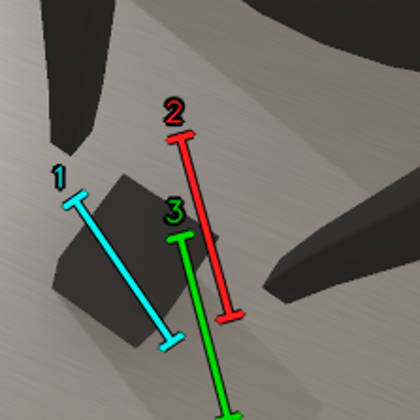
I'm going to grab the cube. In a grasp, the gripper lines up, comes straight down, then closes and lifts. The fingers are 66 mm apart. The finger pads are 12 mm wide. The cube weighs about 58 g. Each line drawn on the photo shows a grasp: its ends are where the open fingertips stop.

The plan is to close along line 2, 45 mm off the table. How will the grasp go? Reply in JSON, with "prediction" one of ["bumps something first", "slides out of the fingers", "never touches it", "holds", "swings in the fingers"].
{"prediction": "never touches it"}
